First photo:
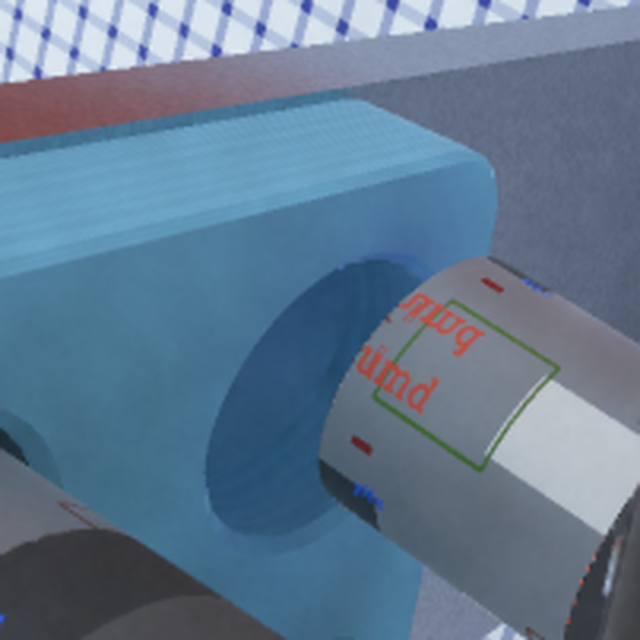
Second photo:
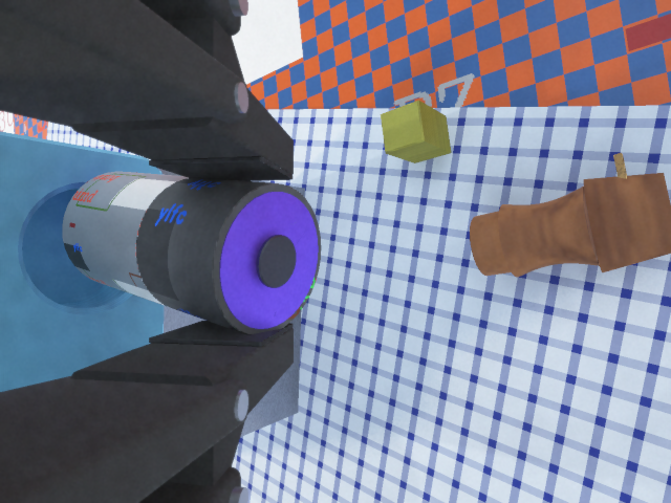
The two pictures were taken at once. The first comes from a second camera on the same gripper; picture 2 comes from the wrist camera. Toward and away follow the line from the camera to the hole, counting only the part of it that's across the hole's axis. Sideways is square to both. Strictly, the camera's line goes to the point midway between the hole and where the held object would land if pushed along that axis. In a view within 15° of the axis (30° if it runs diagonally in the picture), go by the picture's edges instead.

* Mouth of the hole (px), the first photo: (338, 403)
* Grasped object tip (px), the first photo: (424, 379)
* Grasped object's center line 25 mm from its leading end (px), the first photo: (589, 489)
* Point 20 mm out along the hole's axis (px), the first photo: (466, 476)
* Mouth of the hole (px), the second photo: (92, 248)
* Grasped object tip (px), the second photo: (121, 228)
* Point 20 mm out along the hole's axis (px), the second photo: (130, 251)
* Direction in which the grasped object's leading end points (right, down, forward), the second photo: [-0.80, -0.14, 0.58]
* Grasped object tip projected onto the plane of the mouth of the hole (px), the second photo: (105, 228)
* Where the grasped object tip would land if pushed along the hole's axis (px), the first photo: (369, 349)

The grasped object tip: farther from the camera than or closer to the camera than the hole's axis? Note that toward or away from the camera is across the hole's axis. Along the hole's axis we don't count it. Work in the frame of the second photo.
Farther

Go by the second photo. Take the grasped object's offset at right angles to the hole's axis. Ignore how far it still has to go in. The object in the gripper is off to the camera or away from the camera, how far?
Away from the camera, 4 mm.

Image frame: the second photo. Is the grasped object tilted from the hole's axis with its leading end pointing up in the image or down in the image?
Up

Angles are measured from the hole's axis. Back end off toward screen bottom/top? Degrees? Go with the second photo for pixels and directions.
Toward screen bottom, 6°

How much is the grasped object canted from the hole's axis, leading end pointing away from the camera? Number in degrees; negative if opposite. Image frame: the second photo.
0

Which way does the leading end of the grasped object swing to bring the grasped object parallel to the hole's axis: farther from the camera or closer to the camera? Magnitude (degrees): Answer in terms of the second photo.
0°

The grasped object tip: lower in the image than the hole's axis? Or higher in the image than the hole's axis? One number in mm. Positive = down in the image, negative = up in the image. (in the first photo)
-7

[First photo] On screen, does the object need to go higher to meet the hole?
No
